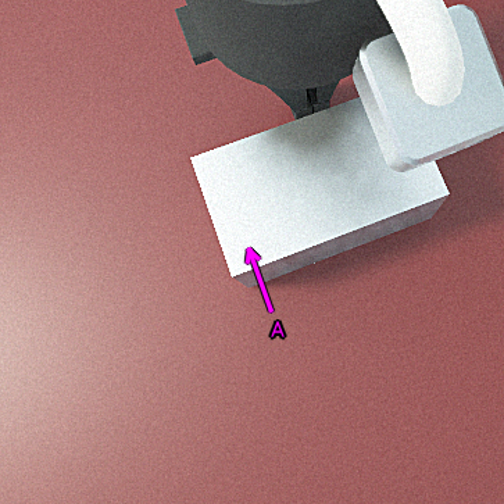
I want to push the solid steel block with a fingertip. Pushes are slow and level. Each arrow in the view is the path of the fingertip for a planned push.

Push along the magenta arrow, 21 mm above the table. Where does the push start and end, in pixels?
From [271, 310] to [249, 249]

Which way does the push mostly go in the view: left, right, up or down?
up

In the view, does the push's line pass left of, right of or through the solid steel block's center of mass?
Left of it

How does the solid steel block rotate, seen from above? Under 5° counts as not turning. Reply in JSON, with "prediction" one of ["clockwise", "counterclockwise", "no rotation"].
{"prediction": "clockwise"}
